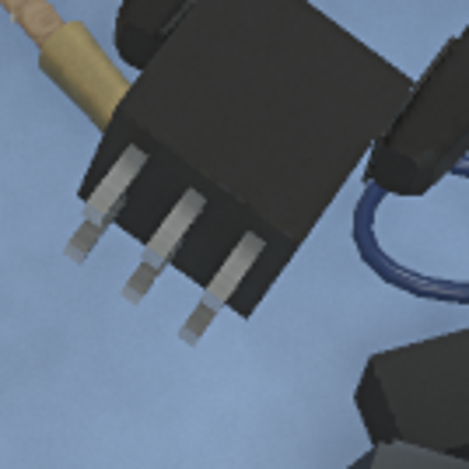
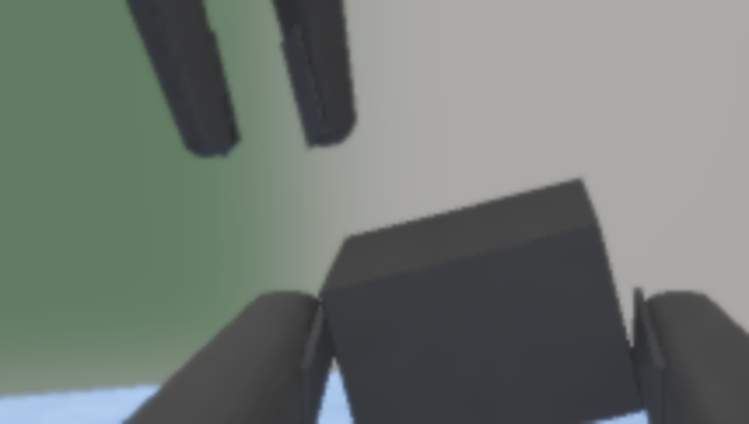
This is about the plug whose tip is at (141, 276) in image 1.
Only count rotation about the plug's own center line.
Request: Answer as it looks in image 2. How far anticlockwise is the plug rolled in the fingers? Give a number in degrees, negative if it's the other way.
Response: 14
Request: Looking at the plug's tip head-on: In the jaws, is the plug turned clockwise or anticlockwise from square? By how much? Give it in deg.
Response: 14° clockwise
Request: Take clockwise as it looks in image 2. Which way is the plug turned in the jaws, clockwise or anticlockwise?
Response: anticlockwise
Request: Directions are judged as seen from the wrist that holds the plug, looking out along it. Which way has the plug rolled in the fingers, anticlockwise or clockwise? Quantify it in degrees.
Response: 14° anticlockwise
